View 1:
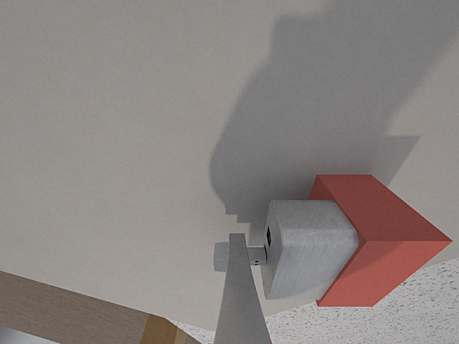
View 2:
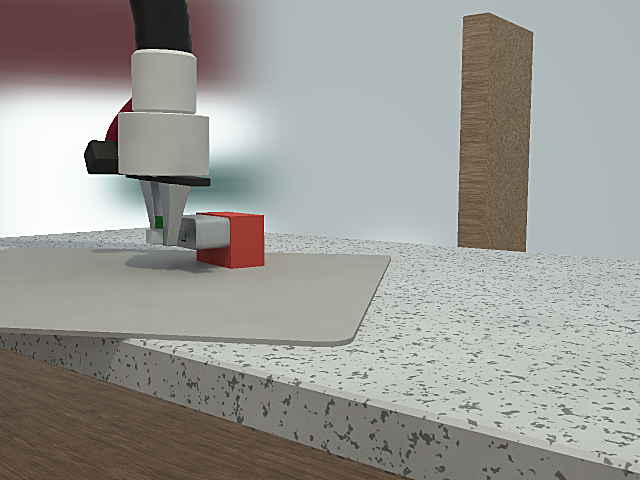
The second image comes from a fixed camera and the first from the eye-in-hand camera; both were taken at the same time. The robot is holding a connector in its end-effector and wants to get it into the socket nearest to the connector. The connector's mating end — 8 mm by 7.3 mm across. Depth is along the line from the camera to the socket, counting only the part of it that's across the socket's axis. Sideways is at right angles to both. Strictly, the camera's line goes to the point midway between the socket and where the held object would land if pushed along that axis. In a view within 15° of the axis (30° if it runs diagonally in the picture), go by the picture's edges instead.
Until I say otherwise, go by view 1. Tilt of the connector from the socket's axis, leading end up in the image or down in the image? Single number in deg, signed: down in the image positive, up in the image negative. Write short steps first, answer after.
Leading end at (265, 256)
30 mm back along its center line: (215, 256)
If it were straight, that would be at (215, 256)
The difference has a component of 0.0 px down in the image
At about 1.88 px/mm, that's 0.0 / 1.88 = 0.0 mm
Its rear end leans asin(0.0 / 30) = 0° that way
=> 0
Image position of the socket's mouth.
(265, 254)
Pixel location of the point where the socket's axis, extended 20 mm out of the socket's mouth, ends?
(232, 254)
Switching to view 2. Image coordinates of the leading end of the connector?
(183, 235)
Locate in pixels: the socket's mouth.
(183, 236)
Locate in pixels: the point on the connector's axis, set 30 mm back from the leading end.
(149, 237)
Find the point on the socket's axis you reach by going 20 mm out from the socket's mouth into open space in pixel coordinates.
(161, 237)
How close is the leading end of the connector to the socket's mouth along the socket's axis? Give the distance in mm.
0.1 mm
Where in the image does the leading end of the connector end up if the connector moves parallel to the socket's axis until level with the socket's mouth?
(183, 235)
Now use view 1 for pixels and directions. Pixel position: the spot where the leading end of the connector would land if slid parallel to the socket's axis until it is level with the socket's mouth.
(265, 256)
